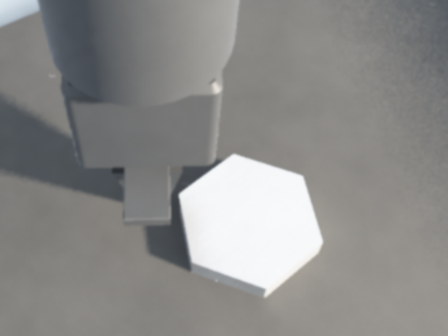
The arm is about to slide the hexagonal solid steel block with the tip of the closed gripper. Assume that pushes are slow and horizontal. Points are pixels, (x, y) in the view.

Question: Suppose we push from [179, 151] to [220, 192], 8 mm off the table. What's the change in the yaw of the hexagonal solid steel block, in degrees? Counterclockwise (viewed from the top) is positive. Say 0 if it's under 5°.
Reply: 0
